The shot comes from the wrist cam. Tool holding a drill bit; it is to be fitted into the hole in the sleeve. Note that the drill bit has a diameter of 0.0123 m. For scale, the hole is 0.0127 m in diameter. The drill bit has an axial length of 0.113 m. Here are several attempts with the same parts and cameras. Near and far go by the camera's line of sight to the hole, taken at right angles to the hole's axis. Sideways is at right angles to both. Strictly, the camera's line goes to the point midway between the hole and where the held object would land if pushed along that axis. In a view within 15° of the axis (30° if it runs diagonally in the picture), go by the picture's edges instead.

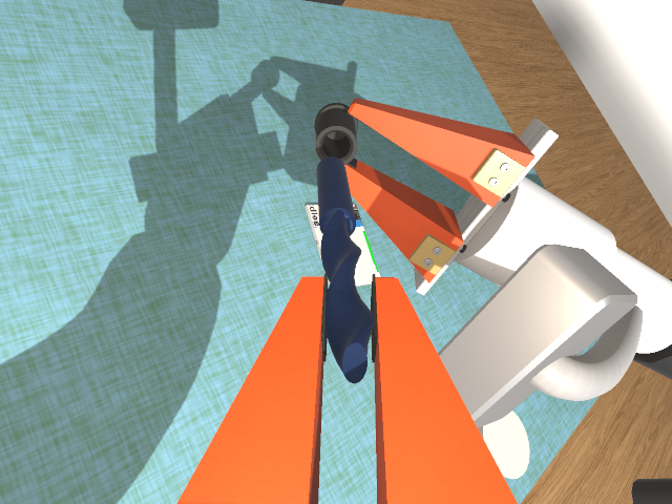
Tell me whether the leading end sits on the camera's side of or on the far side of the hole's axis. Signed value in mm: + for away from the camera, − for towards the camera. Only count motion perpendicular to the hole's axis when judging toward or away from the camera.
4.4
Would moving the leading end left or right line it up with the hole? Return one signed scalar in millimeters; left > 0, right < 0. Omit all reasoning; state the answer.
-2.3
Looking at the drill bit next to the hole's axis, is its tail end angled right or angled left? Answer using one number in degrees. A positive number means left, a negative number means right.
-3
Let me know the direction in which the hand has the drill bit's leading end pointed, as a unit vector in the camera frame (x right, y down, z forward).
[-0.05, -0.52, 0.85]

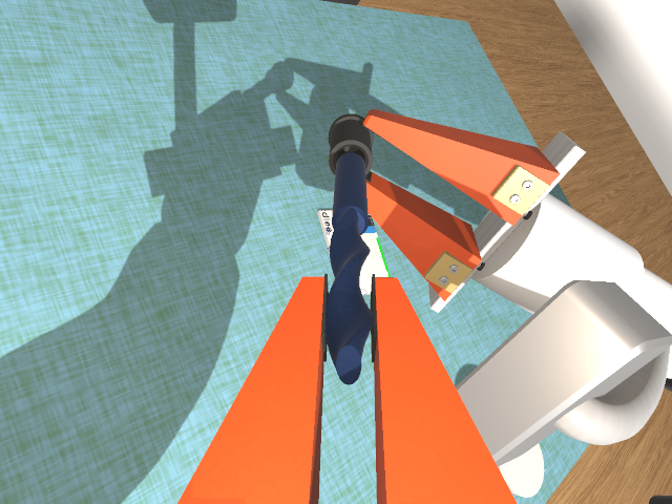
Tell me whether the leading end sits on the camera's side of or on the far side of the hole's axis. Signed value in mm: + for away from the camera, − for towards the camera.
0.0
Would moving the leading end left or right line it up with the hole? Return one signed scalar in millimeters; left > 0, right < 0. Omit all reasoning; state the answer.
0.0
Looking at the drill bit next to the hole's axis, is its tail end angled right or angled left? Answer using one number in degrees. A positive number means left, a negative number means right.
0
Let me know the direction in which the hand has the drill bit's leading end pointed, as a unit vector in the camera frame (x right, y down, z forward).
[0.03, -0.54, 0.84]

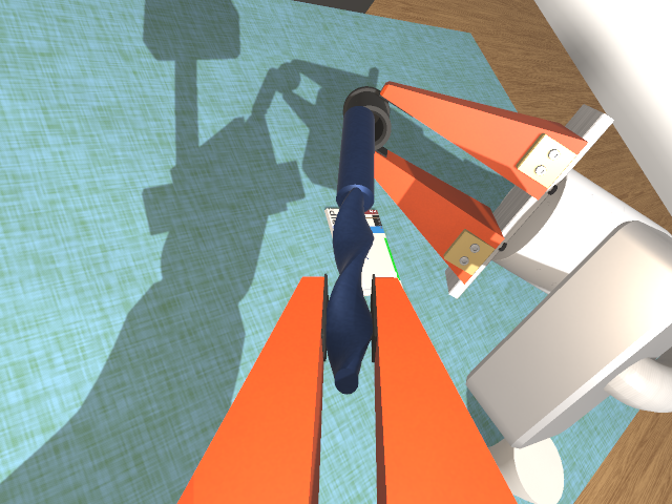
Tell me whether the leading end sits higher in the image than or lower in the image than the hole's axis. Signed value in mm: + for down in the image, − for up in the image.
-5.7
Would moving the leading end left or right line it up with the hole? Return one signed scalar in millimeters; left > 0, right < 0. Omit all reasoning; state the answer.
-4.0
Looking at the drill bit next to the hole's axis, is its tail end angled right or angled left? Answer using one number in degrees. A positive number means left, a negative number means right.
2
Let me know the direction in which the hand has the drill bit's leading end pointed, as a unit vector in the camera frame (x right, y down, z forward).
[0.06, -0.73, 0.69]

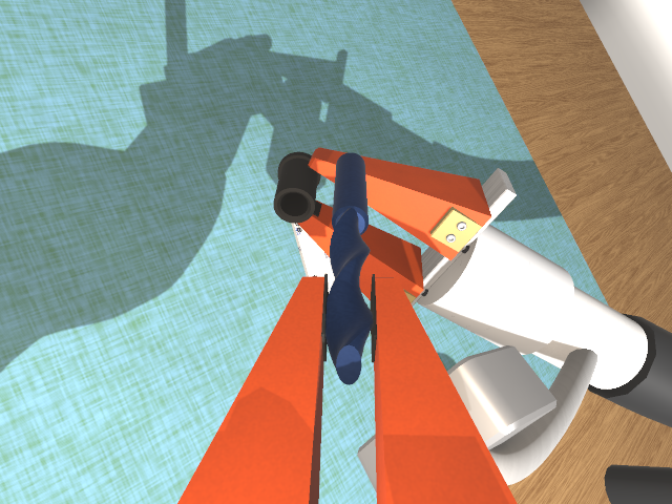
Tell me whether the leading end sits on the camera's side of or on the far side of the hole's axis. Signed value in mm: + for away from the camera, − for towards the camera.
-23.4
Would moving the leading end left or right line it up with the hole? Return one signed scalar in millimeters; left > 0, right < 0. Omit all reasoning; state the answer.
23.2
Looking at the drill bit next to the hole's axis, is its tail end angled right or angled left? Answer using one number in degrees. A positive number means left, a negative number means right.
1
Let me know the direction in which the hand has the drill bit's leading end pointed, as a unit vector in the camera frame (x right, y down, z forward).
[0.03, -0.54, 0.84]

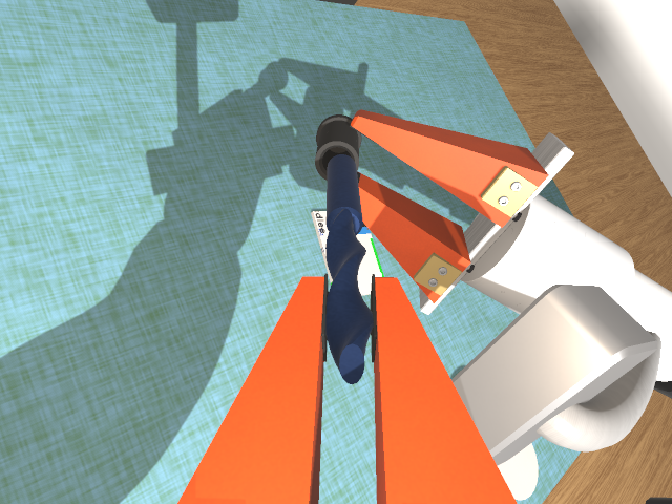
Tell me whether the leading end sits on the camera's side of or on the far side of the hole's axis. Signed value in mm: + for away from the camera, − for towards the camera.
1.1
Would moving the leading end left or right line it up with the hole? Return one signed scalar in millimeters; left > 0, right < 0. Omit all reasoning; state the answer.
2.1
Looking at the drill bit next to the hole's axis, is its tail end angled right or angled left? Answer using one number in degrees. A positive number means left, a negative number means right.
-2
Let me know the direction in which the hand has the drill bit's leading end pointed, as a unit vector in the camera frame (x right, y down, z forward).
[-0.01, -0.53, 0.85]

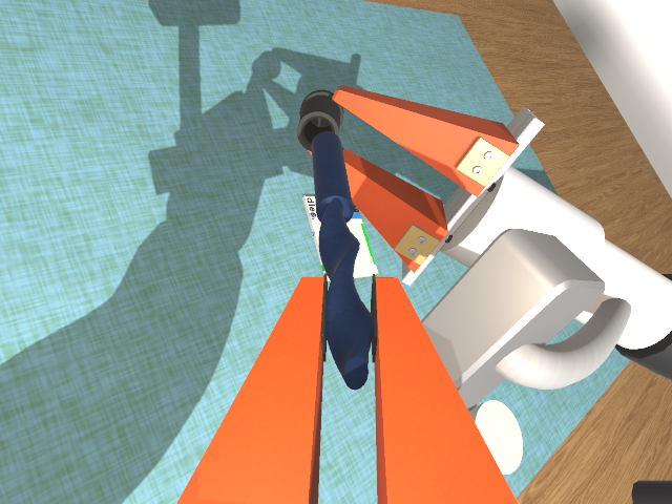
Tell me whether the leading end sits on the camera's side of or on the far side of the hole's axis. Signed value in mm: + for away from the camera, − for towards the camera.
-2.4
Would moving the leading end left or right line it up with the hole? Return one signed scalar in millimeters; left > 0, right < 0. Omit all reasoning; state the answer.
4.3
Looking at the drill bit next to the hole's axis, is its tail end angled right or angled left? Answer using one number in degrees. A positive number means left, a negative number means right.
-7
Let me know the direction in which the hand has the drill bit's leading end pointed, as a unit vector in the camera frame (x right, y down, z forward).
[-0.07, -0.63, 0.77]

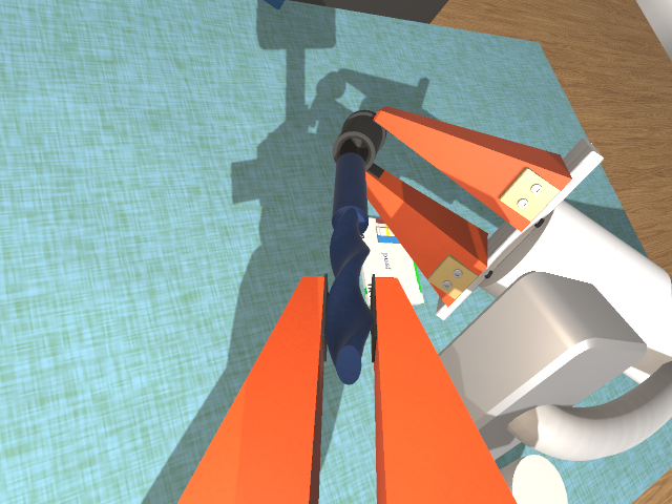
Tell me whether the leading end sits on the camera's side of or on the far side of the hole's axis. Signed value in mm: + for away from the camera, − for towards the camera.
2.4
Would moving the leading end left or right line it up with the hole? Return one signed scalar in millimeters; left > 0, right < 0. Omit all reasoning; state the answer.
1.3
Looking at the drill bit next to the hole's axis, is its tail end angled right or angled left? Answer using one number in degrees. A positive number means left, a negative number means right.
-10
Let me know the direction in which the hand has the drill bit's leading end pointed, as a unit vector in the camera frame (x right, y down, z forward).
[0.03, -0.54, 0.84]
